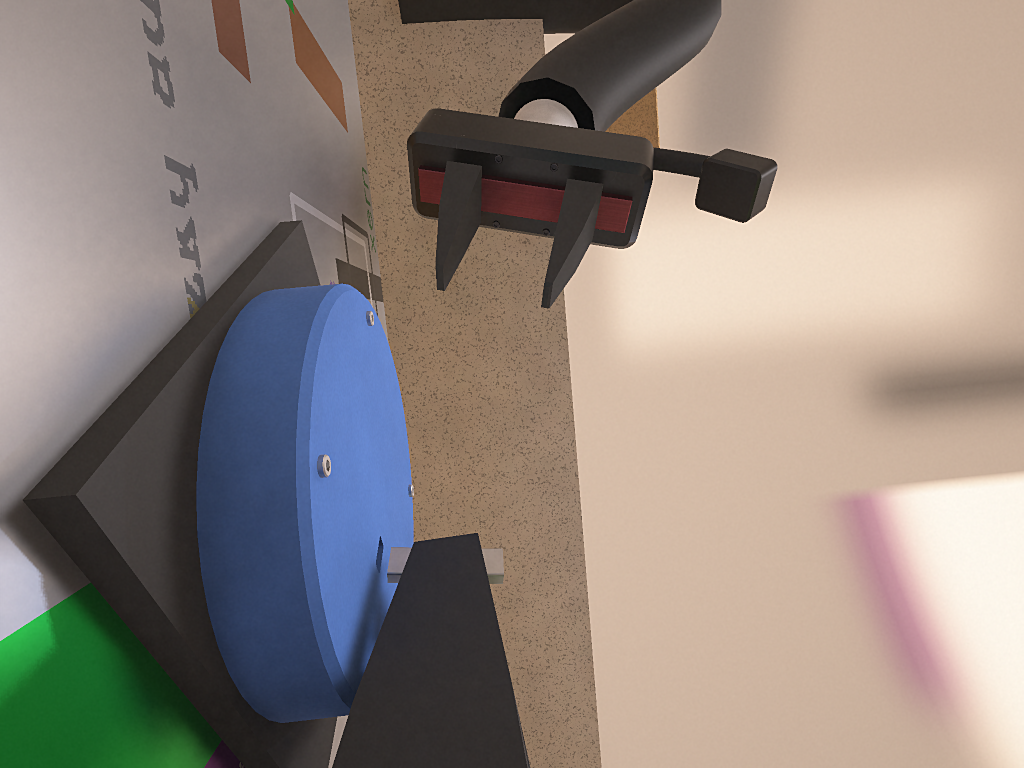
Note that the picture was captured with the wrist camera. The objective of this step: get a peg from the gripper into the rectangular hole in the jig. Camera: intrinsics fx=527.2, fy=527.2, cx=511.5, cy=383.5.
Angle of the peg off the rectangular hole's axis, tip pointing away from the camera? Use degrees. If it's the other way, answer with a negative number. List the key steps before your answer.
If it were straight, the peg would be seen about 78° from end-on
It's seen about 84° from end-on
Its back end leans 84 - 78 = 6° farther from the camera, so its tip points closer to the camera
Answer: -6
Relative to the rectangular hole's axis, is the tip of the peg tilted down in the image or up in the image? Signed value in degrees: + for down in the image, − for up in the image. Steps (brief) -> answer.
Tip at (389, 564)
30 mm back along its center line: (502, 565)
If it were straight, that would be at (502, 552)
The difference has a component of 13.5 px down in the image
At about 3.93 px/mm, that's 13.5 / 3.93 = 3.4 mm
Its back end leans asin(3.4 / 30) = 7° that way, so its tip points up in the image
Answer: -7
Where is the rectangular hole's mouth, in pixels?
(379, 554)
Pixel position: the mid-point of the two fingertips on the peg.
(451, 552)
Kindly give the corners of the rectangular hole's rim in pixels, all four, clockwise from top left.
(380, 534), (383, 546), (379, 575), (375, 563)
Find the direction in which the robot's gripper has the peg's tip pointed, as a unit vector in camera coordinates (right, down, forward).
[-0.99, -0.05, -0.11]
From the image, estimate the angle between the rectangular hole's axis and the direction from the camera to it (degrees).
77
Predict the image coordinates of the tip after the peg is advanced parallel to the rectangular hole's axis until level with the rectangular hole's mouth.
(380, 565)
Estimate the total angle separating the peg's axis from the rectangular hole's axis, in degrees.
9
